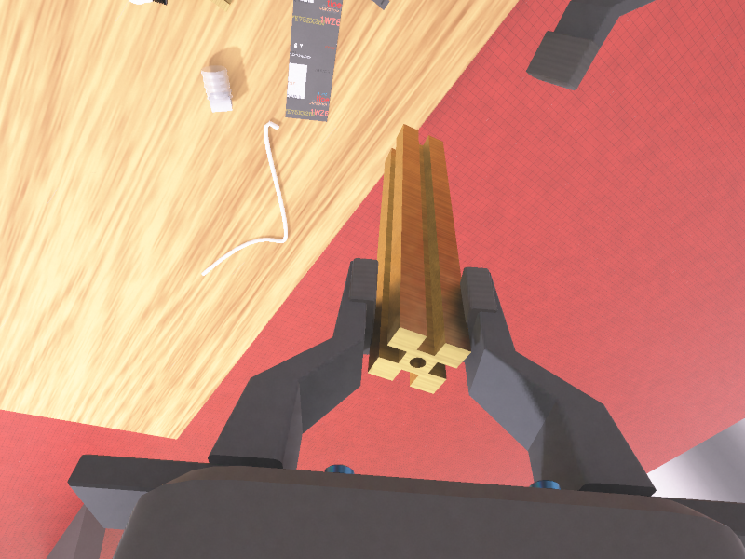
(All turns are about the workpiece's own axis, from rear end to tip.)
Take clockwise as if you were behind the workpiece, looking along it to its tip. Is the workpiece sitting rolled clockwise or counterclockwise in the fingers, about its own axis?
Clockwise
